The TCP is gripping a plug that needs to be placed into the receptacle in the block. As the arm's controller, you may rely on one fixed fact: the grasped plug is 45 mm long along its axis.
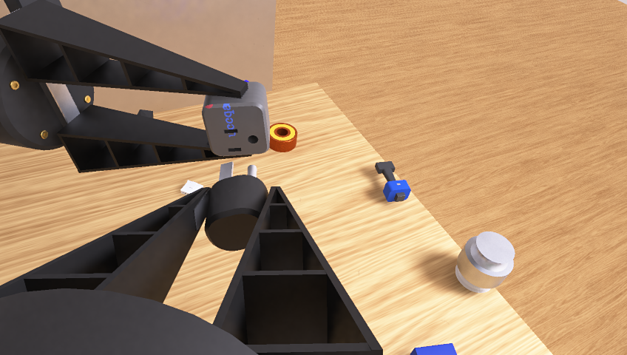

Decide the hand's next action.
Swing the plug's back end 6 degrees away from the camera, pivoting on its leading end. Roll it 12 degrees clockwise, as seen from its back end. Move the plug 1.0 mm left and 4.5 mm towards the camera. Then guide it straight in.
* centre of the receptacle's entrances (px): (242,140)
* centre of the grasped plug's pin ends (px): (241,170)
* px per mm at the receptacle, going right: 1.9
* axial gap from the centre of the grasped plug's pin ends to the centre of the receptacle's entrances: 19.8 mm
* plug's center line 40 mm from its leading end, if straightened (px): (235,230)
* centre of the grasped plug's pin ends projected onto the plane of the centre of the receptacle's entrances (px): (243,146)
